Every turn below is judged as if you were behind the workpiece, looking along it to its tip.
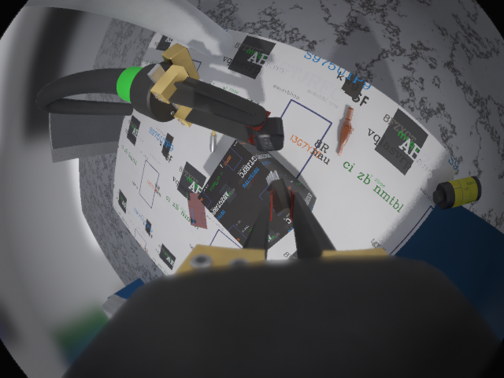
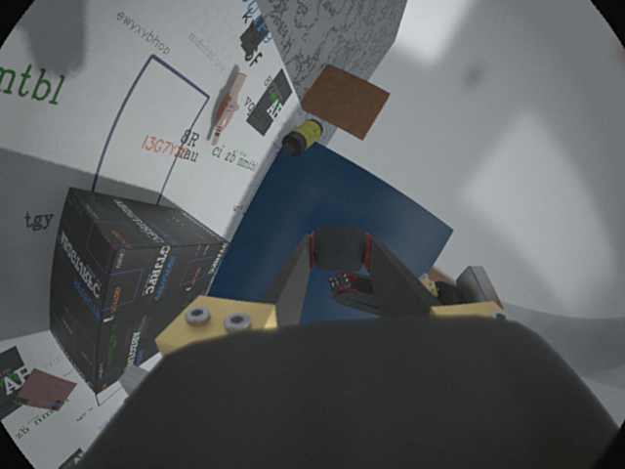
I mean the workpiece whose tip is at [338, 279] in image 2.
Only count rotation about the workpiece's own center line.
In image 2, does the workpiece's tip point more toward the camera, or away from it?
Toward
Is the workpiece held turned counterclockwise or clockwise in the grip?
Clockwise
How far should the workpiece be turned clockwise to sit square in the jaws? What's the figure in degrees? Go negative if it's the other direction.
-20
